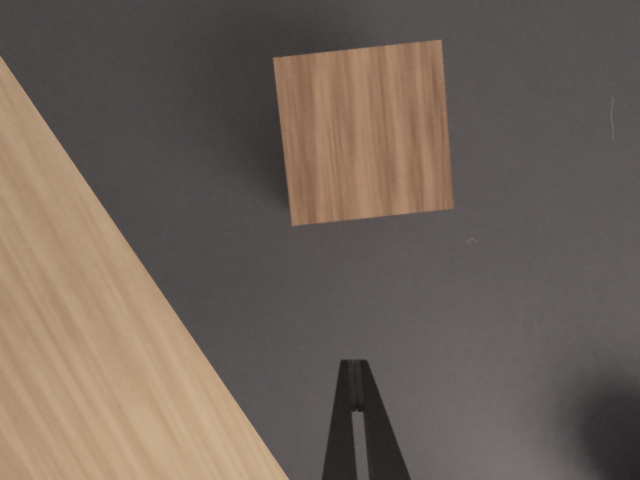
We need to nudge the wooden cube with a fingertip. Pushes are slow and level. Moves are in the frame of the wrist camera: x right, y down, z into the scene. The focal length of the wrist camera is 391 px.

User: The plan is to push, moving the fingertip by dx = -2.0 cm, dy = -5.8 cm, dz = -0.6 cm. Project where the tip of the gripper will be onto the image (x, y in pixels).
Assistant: [289, 178]

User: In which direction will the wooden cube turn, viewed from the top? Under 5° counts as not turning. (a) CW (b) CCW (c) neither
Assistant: a

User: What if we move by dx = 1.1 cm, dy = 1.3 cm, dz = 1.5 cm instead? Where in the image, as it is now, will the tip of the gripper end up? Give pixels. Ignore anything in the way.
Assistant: [379, 386]
